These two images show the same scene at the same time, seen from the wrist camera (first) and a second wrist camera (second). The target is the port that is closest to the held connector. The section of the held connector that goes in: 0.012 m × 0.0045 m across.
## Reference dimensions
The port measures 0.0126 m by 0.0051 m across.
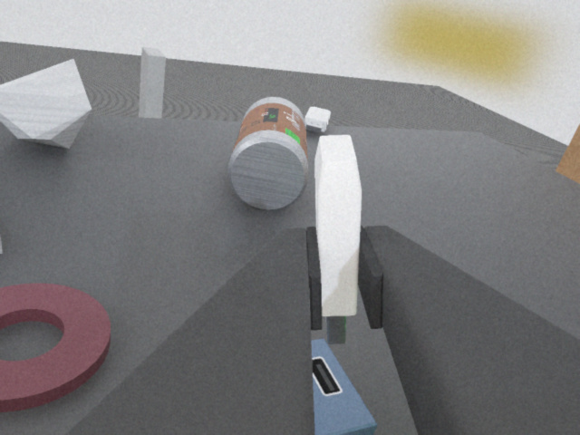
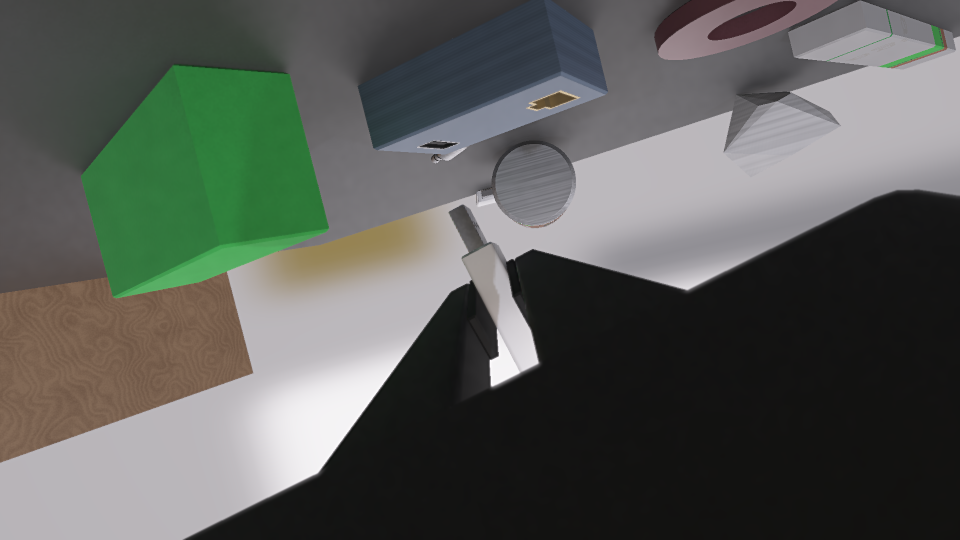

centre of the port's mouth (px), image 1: (323, 375)
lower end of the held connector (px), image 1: (334, 327)
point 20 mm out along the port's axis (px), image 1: (340, 322)
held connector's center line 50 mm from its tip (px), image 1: (337, 150)
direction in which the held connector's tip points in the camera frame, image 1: [0.04, 0.85, 0.53]
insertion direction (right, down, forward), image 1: [-0.20, 0.85, 0.48]
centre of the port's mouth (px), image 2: (438, 145)
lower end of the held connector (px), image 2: (459, 210)
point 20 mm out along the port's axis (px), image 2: (457, 217)
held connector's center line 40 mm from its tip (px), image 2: (528, 344)
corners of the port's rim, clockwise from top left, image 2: (417, 146), (433, 140), (458, 143), (444, 148)
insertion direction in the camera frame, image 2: [-0.24, -0.97, -0.02]
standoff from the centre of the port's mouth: 18 mm
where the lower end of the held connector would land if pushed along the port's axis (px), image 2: (442, 143)
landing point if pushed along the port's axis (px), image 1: (319, 376)
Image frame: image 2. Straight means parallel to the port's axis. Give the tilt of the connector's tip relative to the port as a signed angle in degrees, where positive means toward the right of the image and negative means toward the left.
-13°
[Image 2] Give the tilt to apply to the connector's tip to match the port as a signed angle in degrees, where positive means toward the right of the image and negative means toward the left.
+13°
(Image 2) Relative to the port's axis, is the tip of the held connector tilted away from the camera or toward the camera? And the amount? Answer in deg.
away, 4°
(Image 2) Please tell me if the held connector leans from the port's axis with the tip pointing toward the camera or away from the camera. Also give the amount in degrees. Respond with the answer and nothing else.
away, 4°
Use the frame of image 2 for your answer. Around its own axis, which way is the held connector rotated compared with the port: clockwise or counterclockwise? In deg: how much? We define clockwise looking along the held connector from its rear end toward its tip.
clockwise, 23°
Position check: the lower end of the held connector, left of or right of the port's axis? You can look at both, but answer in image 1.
left
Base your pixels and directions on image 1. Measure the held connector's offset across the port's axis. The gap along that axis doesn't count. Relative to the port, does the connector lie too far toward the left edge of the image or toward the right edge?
It lies too far toward the left edge.
